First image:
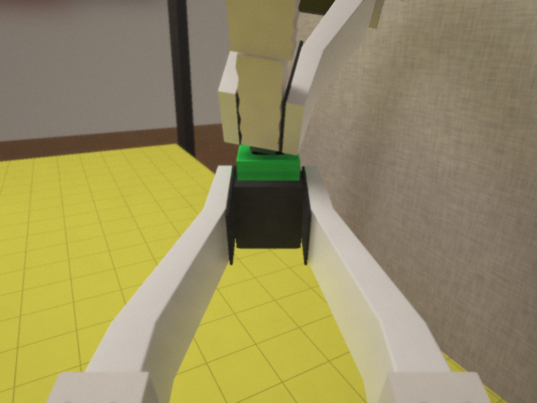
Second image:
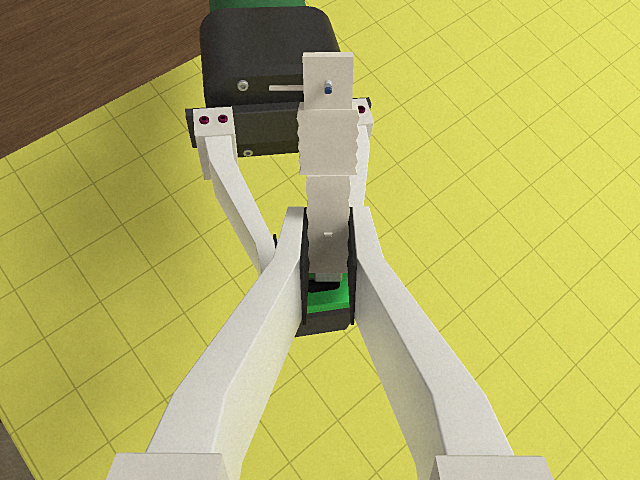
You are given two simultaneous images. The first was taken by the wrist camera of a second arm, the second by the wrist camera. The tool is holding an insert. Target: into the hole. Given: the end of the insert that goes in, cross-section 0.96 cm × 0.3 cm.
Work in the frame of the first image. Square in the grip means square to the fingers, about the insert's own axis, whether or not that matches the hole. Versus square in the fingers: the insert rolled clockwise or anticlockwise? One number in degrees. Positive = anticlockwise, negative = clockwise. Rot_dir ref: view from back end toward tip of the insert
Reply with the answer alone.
0.0
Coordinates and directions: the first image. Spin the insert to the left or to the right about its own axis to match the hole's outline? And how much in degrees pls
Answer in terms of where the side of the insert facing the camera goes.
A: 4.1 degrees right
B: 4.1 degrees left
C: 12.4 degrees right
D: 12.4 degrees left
C
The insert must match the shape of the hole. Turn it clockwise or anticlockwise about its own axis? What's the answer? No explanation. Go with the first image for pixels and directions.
anticlockwise
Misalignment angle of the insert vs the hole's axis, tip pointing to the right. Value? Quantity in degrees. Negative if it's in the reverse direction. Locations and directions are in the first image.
-0.8
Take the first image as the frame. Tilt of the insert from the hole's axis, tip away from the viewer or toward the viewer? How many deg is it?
29.6 degrees away
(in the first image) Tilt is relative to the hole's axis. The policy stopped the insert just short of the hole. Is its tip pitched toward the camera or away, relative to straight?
Its tip is pitched away from the camera.
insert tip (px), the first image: (262, 149)
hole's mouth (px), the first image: (268, 152)
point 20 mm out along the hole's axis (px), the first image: (268, 94)
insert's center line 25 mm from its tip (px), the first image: (263, 95)
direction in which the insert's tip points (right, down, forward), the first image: [-0.02, 0.52, 0.86]
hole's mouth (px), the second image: (322, 283)
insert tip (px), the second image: (328, 278)
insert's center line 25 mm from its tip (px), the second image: (328, 216)
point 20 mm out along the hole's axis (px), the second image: (329, 261)
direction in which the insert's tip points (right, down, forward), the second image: [0.01, 0.81, 0.58]
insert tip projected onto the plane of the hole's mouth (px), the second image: (327, 280)
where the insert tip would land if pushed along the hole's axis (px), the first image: (262, 153)
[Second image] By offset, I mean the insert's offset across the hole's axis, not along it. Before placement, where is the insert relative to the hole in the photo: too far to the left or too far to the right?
It's too far to the right.
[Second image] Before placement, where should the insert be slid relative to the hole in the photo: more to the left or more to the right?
It should be slid more to the left.
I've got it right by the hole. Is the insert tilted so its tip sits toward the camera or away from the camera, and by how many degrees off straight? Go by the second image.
Tip toward the camera, 26.2°
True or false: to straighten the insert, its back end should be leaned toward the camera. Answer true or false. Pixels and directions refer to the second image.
true
